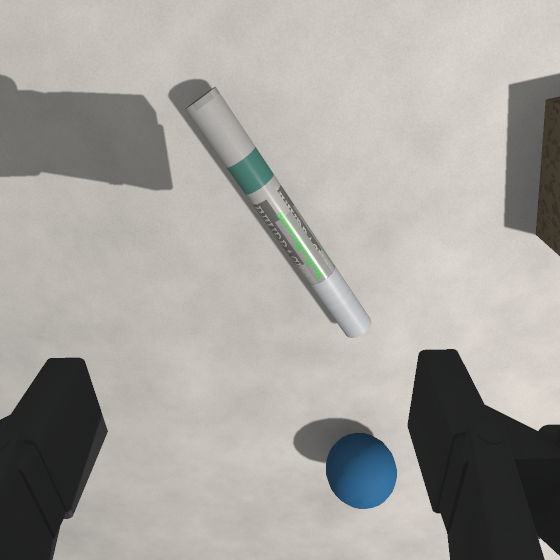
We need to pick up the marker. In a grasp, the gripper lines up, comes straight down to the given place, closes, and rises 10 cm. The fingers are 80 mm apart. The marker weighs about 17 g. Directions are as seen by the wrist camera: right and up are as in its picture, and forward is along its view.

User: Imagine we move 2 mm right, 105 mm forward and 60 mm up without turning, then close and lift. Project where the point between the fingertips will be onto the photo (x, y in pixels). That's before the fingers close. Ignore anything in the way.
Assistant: (271, 216)

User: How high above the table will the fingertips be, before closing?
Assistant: 4 mm

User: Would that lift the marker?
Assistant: Yes.
